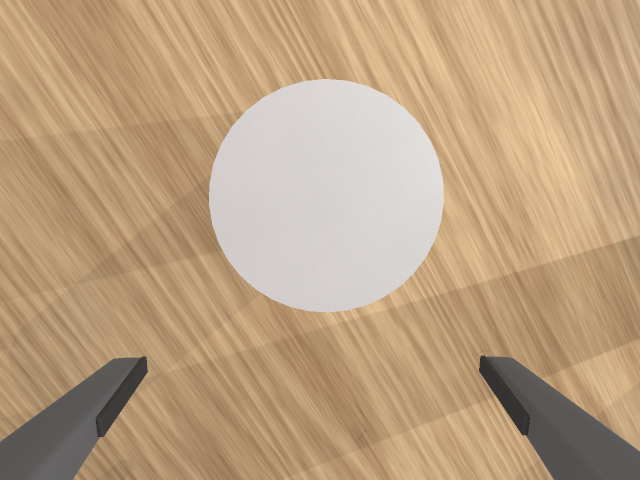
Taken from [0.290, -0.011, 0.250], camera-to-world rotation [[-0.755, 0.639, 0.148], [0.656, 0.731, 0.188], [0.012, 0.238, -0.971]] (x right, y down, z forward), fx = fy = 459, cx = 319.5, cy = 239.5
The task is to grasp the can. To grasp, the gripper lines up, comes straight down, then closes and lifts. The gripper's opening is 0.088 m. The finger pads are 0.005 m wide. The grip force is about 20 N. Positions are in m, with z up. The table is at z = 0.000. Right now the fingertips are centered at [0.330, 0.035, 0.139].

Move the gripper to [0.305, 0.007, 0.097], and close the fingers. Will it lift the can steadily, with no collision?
Yes

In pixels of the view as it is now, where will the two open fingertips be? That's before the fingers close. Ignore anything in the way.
[185, 199] and [447, 200]

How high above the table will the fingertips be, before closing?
0.097 m
